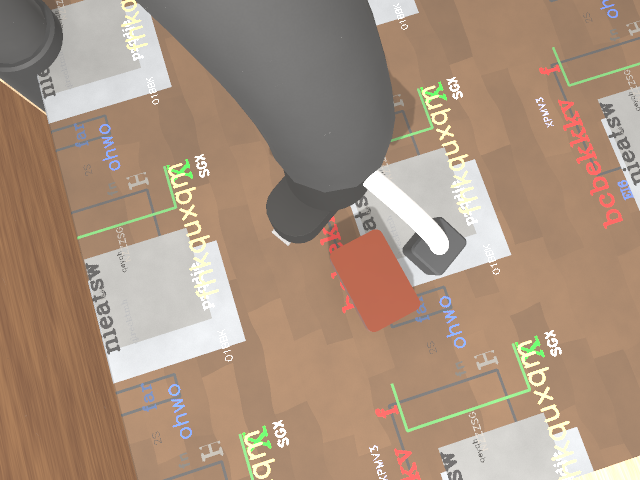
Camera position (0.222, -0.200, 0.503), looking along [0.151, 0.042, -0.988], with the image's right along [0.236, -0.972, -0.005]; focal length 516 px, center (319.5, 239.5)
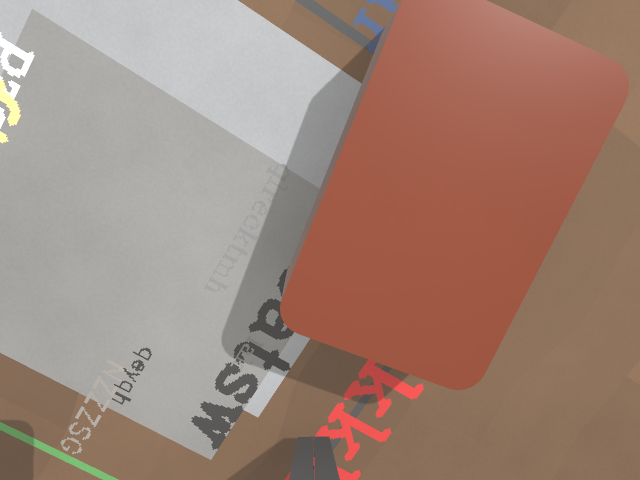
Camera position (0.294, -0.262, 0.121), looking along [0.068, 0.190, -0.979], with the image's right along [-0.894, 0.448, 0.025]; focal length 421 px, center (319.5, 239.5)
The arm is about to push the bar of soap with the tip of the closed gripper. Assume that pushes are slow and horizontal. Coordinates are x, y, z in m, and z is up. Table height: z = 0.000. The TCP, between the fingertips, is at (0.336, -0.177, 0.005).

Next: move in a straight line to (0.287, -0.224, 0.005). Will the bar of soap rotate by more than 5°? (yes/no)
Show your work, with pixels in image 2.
The push goes from (313, 459) to (392, 263).
In image 2, it goes mostly up.
The center of mass is at (431, 198). Projected to the push's height, it's at (423, 196).
The push's line passes through the center of mass.
Pushing up, through the center of mass, slides it with almost no turn.
Answer: no

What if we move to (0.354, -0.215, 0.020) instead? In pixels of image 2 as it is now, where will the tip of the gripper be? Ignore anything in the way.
(189, 416)

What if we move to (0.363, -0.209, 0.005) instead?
(184, 415)

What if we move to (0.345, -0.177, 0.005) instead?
(285, 472)
